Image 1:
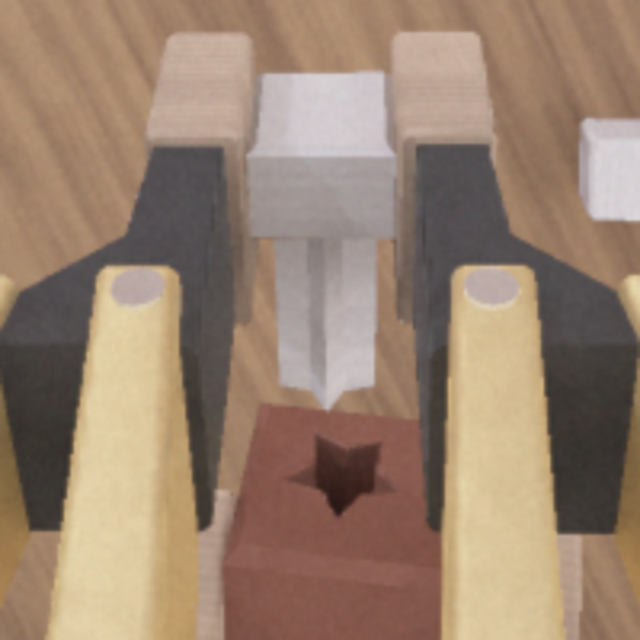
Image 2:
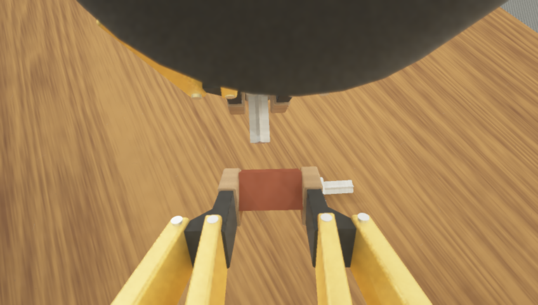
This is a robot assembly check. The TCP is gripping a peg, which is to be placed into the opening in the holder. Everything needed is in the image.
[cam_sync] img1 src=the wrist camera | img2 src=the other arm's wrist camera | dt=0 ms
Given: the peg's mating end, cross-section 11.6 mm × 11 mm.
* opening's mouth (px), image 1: x=343, y=470
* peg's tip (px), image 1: x=327, y=375
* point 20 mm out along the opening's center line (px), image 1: x=348, y=350
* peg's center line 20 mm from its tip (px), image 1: x=325, y=250
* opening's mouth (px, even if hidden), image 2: x=264, y=170
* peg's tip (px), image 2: x=260, y=143
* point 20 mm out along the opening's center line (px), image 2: x=264, y=137
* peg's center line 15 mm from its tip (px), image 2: x=258, y=118
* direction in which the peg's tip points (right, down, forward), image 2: [0.05, 1.00, -0.08]
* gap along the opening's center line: 16 mm
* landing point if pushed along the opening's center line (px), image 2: x=260, y=170
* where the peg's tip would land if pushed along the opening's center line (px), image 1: x=324, y=473
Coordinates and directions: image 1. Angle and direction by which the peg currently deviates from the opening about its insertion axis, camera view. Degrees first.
6° counterclockwise
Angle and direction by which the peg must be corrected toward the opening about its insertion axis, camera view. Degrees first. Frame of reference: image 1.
6° clockwise
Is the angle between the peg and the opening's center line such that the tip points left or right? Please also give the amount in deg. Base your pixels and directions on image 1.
2° right
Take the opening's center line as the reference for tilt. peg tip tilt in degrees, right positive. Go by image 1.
2
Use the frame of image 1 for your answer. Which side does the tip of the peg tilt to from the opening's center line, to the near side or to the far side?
far side
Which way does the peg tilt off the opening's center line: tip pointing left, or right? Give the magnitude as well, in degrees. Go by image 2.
2° right
